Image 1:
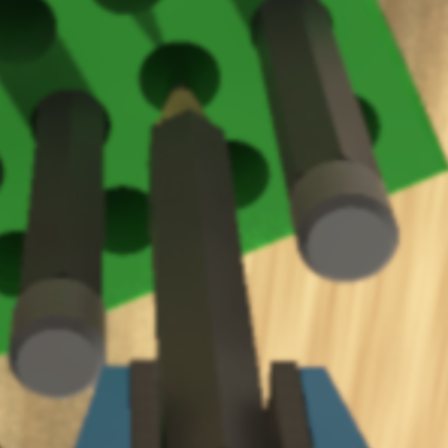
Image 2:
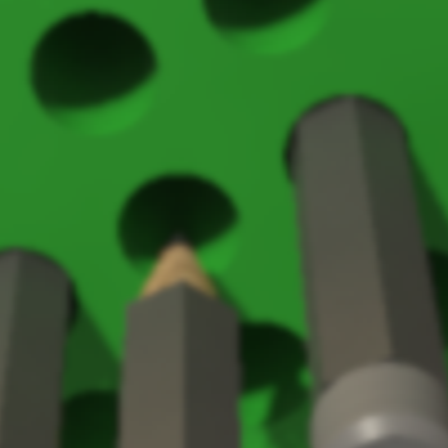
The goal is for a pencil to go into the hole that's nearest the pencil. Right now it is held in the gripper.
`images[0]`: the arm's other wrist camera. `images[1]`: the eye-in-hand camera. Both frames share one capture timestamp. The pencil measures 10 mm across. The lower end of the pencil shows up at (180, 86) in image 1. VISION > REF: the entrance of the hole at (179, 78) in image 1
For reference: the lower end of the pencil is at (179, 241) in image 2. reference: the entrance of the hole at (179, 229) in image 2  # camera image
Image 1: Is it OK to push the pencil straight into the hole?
Yes. It's lined up and straight, so guide it straight in.
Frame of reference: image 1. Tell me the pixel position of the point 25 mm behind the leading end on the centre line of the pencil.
(189, 183)
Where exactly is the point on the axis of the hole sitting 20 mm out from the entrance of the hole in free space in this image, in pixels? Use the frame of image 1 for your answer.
(186, 152)
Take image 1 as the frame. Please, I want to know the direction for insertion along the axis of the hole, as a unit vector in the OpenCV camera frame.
[0.01, -0.36, 0.93]
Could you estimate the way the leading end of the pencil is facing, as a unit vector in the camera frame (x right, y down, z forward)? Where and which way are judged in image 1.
[0.01, -0.36, 0.93]
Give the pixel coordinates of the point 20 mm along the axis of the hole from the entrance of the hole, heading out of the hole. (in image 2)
(179, 345)
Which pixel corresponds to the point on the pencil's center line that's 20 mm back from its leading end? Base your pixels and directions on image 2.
(179, 358)
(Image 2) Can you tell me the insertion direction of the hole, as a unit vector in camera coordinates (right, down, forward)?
[0.00, -0.60, 0.80]
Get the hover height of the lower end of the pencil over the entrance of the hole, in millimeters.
2 mm
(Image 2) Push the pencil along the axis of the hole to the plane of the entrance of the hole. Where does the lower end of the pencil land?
(179, 229)
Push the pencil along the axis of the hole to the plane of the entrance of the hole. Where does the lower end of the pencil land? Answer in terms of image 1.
(179, 78)
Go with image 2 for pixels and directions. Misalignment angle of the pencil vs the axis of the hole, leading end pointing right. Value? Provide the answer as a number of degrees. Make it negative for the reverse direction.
0
